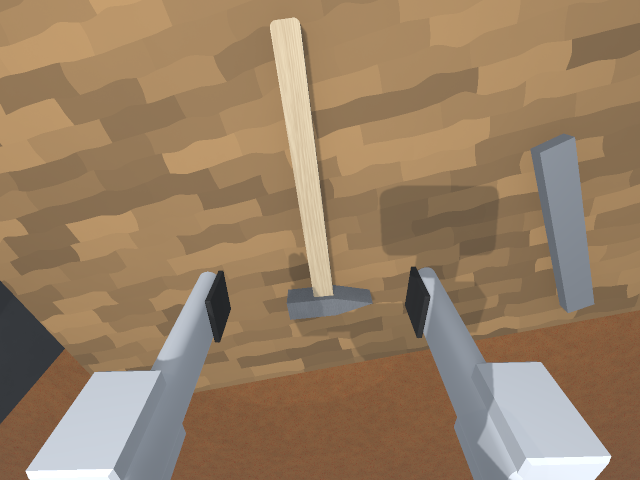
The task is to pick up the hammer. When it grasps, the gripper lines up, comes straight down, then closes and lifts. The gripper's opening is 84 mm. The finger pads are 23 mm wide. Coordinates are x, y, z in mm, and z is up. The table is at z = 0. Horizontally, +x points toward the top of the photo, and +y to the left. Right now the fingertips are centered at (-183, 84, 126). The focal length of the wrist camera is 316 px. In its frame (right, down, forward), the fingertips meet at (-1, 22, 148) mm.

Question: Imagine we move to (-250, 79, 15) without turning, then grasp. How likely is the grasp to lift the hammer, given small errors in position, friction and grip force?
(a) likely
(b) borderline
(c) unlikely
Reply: b

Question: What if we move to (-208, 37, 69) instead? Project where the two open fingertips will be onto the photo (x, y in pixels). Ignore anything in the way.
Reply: (324, 265) and (450, 263)

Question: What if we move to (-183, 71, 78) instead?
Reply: (268, 238) and (408, 236)

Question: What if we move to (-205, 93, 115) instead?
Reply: (219, 310) and (378, 307)

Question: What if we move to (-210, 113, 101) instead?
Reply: (193, 300) and (339, 297)
